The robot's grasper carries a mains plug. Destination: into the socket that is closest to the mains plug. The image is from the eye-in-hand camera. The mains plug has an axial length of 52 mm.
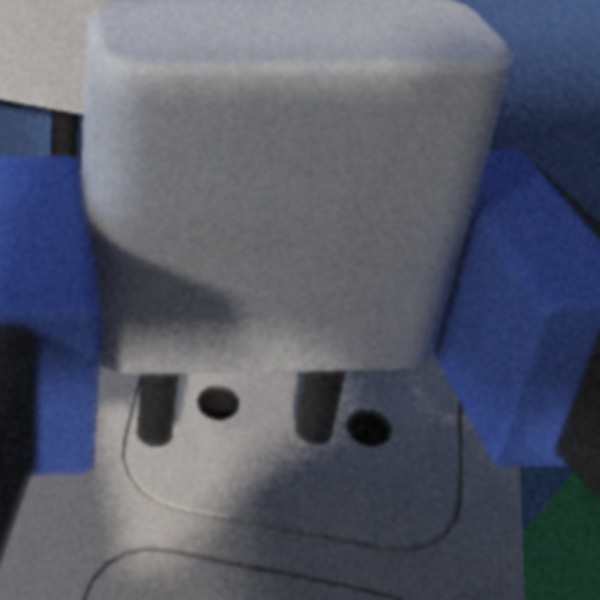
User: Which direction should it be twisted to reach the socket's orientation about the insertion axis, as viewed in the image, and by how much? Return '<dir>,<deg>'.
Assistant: clockwise,18
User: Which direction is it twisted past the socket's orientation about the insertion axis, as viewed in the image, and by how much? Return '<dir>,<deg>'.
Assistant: counterclockwise,18
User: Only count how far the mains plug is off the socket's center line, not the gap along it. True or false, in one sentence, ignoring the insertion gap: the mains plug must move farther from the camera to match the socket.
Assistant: True, it must move farther from the camera.
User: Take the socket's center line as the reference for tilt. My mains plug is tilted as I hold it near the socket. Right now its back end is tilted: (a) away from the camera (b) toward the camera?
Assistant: a
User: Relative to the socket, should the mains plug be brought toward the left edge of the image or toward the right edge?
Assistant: It should be brought toward the right edge.
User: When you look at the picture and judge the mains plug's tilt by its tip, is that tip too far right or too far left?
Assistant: The tip is too far left.
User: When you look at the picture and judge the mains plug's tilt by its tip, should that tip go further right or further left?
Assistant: The tip should go further right.
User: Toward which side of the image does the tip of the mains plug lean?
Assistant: Left
